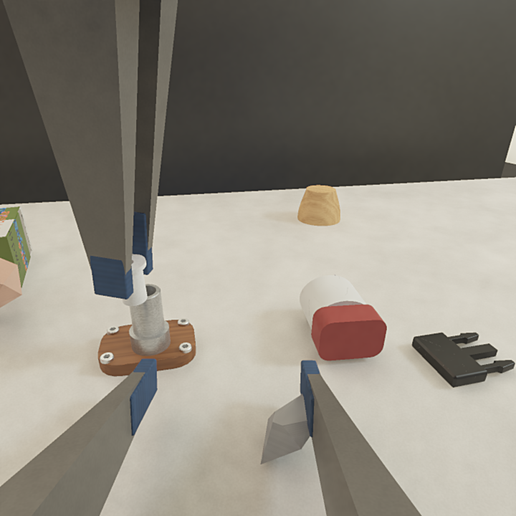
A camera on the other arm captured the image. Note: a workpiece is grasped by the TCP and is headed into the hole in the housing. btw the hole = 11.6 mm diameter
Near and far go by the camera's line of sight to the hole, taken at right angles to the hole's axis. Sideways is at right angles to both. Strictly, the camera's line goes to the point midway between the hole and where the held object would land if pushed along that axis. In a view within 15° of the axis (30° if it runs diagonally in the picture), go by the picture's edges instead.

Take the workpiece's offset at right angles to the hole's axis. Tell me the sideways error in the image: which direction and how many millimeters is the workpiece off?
Left, 4.7 mm
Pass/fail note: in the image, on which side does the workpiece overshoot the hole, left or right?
Left
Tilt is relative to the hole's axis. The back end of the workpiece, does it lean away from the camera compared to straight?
No
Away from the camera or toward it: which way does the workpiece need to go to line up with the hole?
away
